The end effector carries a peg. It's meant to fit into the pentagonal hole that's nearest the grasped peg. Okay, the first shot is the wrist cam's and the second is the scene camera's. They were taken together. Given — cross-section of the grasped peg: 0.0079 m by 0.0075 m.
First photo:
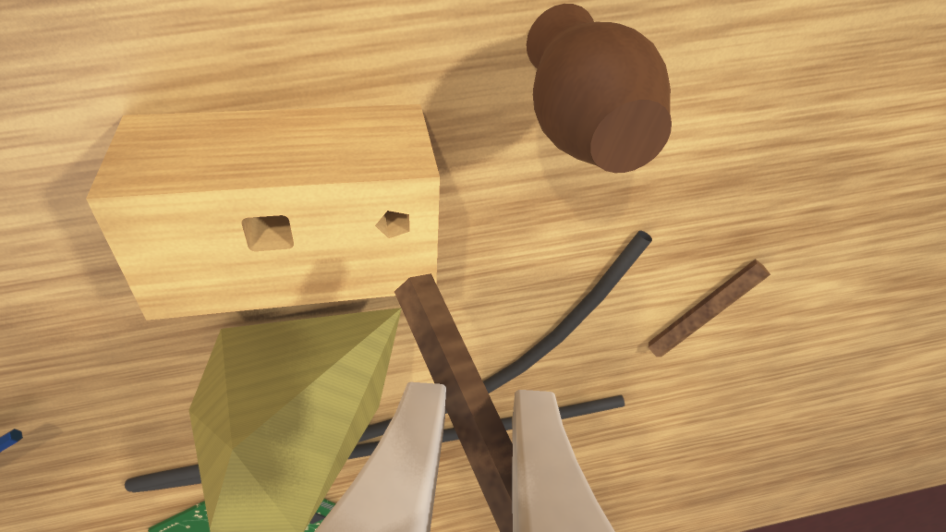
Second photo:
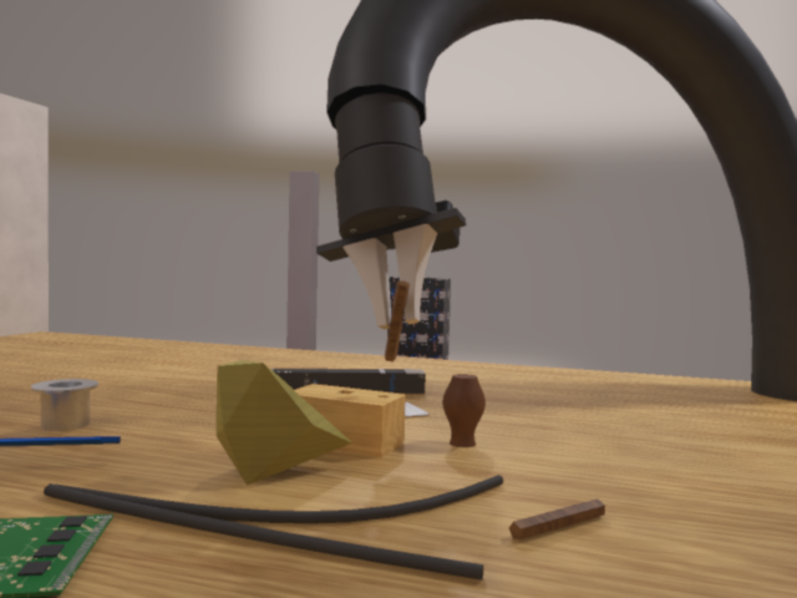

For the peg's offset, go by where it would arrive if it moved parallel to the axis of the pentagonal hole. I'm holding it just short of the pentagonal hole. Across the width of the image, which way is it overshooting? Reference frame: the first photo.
To the right.
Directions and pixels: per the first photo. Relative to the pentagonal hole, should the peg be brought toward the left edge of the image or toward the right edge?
It should be brought toward the left edge.
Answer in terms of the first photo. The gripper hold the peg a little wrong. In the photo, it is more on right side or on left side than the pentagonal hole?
Right side
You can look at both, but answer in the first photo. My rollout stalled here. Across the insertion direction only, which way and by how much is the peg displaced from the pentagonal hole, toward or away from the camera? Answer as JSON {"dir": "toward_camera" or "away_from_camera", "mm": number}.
{"dir": "toward_camera", "mm": 4.3}
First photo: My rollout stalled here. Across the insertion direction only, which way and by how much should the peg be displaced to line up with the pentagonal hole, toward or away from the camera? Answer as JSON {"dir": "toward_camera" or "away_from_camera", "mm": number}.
{"dir": "away_from_camera", "mm": 4.3}
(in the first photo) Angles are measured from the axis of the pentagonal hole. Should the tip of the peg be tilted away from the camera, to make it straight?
Yes
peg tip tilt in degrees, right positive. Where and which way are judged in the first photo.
-14
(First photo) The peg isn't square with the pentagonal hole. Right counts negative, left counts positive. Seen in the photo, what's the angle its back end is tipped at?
-14°
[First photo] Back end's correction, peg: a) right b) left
b
